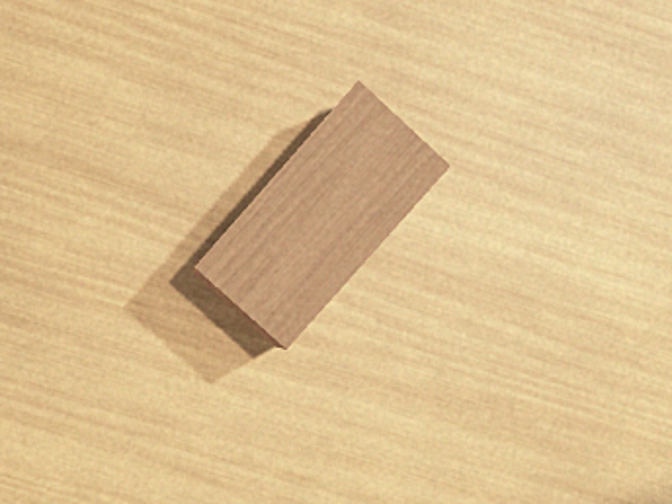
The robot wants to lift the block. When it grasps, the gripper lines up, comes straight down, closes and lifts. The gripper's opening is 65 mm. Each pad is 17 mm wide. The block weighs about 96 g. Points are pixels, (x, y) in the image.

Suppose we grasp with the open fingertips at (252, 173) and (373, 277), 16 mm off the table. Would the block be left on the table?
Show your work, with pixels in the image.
Way in: clear.
The fingers overlap it by 20 mm from their tips.
Width at the pads: 47 mm
Once gripped, the pads press on it head-on.
Weight: about 96 g
Center of mass: (314, 222), 1 mm horizontally from the middle of where it's gripped
The pads can hold that.
Answer: No.
